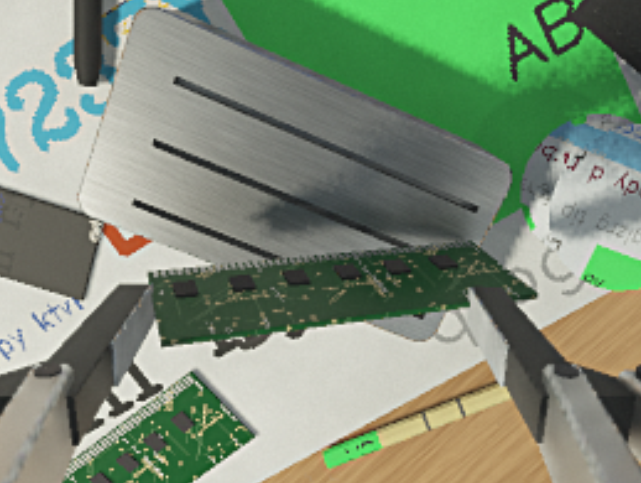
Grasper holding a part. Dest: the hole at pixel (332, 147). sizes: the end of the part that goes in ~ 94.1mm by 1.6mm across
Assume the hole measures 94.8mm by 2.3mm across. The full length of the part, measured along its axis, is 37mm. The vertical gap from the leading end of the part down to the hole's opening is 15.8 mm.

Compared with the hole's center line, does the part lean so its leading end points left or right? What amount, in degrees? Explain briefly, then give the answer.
Leading end at x=321, y=257
30 mm back along its center line: x=357, y=305
If it were straight, that would be at x=322, y=294
The difference has a component of 35.6 px right
At about 4.15 px/mm, that's 35.6 / 4.15 = 8.6 mm
Its tail end leans asin(8.6 / 30) = 17° that way, so its leading end points left
Answer: Left, 17°

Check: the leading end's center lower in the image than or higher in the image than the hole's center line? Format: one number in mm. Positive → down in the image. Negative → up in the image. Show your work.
Leading end at x=321, y=257, hole at x=332, y=147
Gap along the axis ≈ 15.8 mm
Pushed straight in, it lands at x=320, y=241
Its miss has a component of 93.9 px down in the image
Scale that way ≈ 3.35 px/mm
Offset = 93.9 / 3.35 = 28.0 mm
Answer: 28.0

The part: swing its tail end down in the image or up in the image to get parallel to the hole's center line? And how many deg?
Up, 7°

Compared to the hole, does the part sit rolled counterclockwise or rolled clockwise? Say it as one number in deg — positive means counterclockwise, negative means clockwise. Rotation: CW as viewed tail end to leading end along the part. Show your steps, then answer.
Across its leading end, its midline runs from x=156, y=273 to x=463, y=243
Matched to the hole, that would run from x=165, y=211 to x=447, y=294
So it's rolled about 22° counterclockwise
Answer: 22
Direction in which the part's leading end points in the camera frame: [-0.33, -0.42, 0.84]
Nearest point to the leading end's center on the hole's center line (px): x=333, y=156
